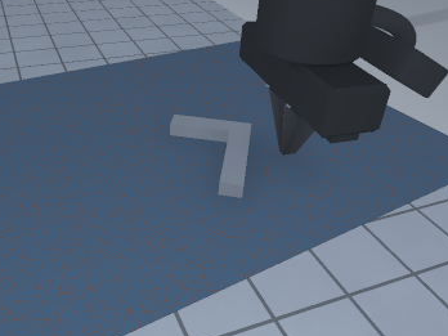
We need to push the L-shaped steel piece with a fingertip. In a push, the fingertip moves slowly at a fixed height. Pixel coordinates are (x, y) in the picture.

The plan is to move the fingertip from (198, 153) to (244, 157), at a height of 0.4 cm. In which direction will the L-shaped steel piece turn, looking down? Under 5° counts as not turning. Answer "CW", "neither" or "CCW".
CCW
